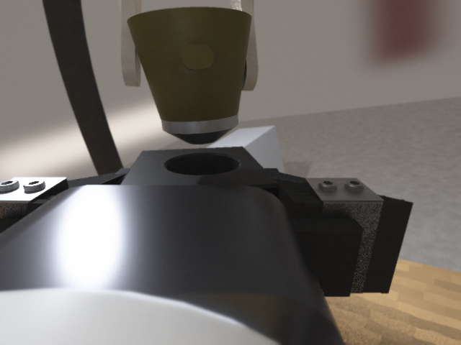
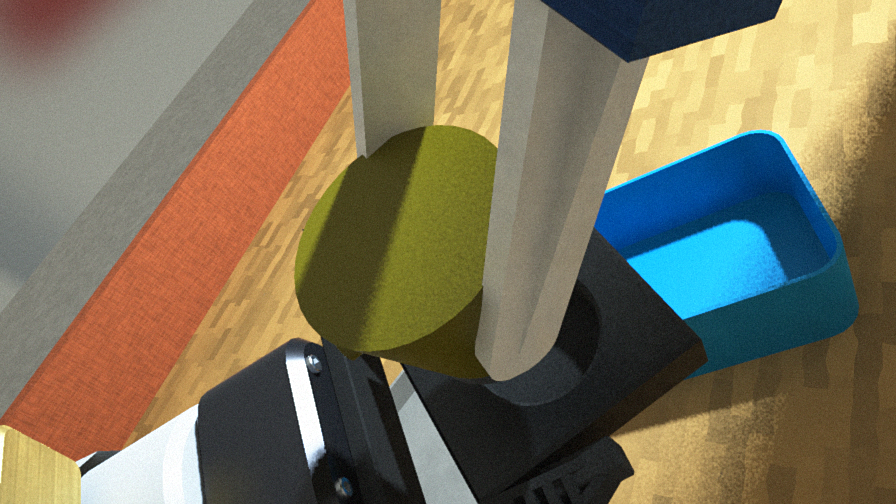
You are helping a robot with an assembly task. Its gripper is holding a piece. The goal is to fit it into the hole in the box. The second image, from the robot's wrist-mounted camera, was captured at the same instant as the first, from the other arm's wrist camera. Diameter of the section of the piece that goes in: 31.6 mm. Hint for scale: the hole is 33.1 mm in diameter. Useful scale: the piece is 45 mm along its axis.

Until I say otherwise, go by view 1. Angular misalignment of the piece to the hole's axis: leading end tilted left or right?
Right
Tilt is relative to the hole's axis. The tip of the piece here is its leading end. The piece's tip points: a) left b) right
b
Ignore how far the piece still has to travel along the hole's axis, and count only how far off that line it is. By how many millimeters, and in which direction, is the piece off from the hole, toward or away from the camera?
3.7 mm toward the camera
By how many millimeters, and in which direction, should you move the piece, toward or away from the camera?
3.7 mm away from the camera
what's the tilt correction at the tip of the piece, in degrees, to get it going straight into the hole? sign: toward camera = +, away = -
+2°
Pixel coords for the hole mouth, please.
[203, 162]
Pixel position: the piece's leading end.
[202, 140]
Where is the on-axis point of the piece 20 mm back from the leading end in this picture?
[197, 92]
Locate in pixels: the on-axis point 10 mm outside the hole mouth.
[202, 140]
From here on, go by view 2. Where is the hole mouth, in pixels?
[529, 333]
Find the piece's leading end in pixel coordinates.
[501, 325]
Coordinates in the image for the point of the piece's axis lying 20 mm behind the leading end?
[461, 288]
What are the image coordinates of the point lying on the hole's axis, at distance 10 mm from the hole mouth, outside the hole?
[515, 318]
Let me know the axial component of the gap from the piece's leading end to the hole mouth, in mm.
10.9
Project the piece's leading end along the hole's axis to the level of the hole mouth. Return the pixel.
[517, 341]
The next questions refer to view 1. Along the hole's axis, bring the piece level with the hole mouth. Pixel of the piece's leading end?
[203, 164]
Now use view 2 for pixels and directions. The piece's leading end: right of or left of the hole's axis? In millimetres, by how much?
3.3 mm left
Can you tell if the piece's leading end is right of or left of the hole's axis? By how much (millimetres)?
3.3 mm left
